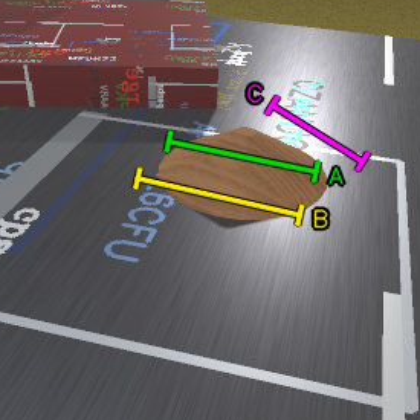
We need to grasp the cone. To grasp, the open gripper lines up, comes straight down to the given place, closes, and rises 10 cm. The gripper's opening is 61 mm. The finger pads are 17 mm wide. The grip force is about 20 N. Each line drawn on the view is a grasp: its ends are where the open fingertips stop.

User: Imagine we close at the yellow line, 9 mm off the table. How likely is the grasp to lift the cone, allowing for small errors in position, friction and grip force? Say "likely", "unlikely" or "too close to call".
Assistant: unlikely
